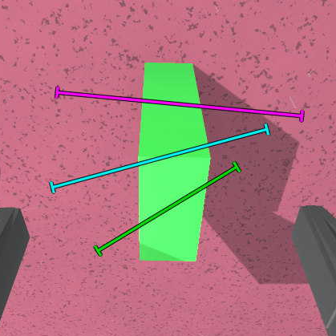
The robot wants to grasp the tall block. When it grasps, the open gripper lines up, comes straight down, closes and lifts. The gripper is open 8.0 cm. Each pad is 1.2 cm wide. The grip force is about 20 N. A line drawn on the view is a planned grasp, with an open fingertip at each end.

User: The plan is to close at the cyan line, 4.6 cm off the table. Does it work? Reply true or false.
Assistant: true
